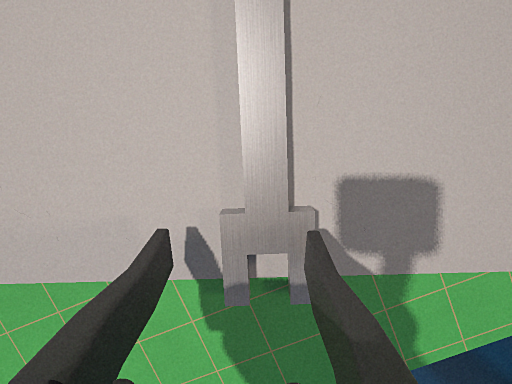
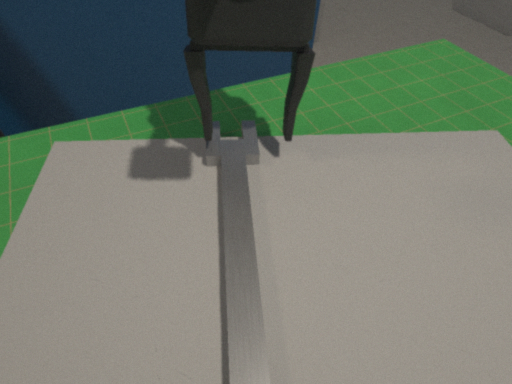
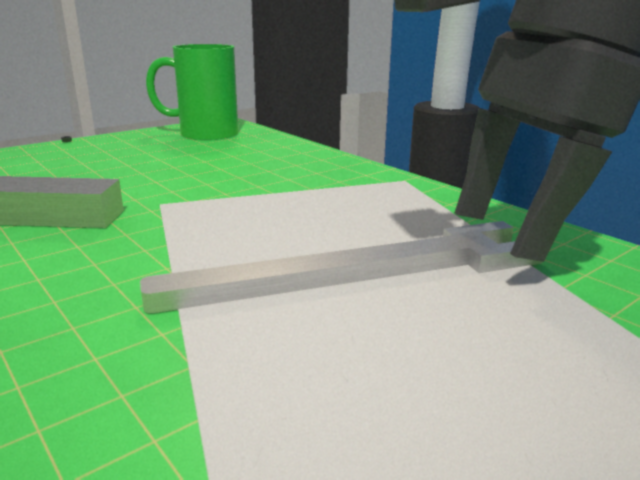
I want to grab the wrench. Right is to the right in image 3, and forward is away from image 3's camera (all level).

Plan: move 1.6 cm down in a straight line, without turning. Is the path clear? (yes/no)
no
